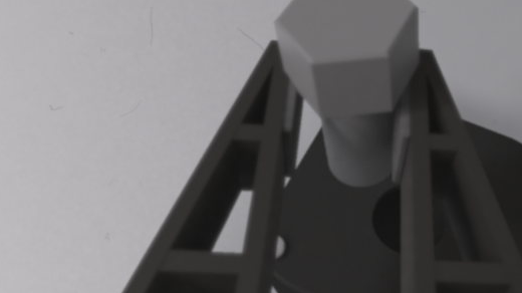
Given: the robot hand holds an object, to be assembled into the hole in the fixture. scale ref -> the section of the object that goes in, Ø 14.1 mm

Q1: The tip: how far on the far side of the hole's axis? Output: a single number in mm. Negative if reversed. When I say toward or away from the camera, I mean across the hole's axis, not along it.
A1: -3.6
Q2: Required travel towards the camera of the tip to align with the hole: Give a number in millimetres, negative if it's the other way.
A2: -3.6
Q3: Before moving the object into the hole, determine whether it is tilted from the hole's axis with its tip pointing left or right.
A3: Right
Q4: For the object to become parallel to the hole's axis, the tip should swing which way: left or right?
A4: Left
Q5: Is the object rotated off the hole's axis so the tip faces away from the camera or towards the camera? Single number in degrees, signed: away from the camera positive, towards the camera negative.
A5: -3
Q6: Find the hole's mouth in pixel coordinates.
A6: [409, 218]
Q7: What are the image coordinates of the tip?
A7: [363, 160]
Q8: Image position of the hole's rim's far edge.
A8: [411, 184]
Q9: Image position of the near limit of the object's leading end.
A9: [359, 184]
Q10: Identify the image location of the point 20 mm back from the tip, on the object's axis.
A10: [356, 98]
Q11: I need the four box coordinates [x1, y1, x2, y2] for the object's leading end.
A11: [336, 138, 390, 184]
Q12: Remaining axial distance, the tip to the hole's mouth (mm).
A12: 30.5 mm
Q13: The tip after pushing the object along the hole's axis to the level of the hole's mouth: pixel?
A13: [359, 226]
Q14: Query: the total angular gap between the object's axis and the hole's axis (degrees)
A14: 7
